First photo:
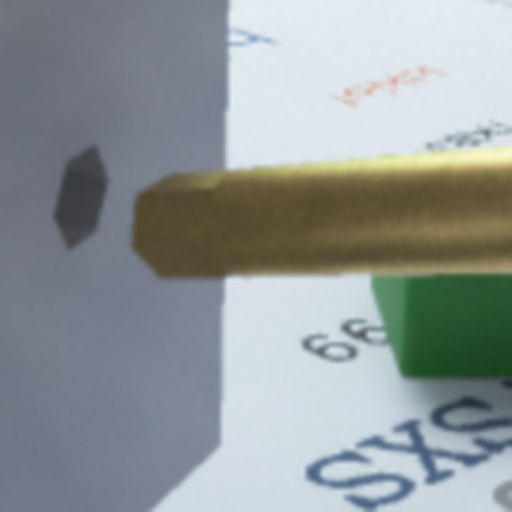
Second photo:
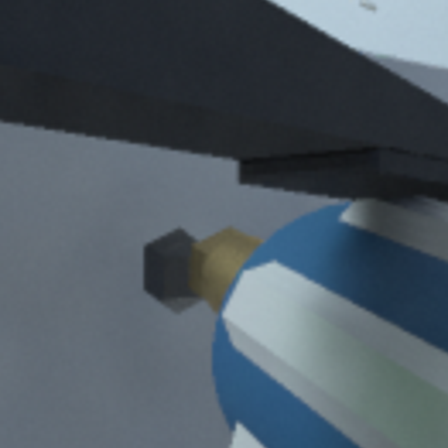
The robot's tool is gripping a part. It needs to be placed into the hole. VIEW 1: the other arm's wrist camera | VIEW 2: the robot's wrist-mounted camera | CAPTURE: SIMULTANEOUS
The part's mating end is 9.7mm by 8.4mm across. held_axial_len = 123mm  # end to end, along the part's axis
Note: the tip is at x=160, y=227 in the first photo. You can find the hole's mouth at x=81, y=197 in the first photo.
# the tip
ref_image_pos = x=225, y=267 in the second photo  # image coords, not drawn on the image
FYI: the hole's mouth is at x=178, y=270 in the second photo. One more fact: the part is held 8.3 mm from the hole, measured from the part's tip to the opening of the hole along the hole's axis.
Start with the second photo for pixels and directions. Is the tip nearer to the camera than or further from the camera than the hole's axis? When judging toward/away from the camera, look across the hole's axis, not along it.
Further
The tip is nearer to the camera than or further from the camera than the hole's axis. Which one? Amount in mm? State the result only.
Further, 1.4 mm
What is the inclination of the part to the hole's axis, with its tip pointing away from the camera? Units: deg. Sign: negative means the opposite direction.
+19.4
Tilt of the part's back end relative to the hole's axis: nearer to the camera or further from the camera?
Nearer
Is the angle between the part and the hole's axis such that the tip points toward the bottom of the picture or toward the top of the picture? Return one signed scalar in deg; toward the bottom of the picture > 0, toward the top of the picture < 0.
-8.7
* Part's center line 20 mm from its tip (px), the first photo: x=334, y=218
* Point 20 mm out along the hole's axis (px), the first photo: x=278, y=235
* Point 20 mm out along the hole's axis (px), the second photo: x=269, y=261
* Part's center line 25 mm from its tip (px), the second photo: x=278, y=300
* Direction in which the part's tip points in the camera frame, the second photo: [-0.40, -0.20, 0.90]
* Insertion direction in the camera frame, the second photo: [-0.67, 0.00, 0.74]
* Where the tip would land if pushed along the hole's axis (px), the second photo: x=189, y=271
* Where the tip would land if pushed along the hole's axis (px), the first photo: x=82, y=211
